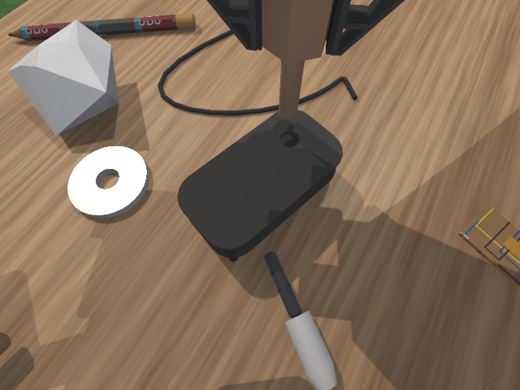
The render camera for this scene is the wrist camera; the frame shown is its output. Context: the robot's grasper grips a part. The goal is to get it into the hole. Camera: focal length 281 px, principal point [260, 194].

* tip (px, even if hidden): [287, 113]
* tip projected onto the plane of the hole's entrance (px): [286, 122]

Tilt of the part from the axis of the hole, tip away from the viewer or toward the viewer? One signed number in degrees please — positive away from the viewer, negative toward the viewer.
0.0
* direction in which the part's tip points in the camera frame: [0.02, 0.41, 0.91]

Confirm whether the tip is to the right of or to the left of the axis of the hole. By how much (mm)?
left, 2.4 mm
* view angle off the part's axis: 40.8 deg
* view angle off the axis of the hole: 36.0 deg
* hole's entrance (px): [289, 138]
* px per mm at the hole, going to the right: 2.1
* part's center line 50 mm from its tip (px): [298, 7]
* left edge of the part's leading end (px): [280, 112]

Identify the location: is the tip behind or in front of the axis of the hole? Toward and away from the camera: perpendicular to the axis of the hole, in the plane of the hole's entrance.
behind

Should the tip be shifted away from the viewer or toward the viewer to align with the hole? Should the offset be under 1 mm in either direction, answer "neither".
toward
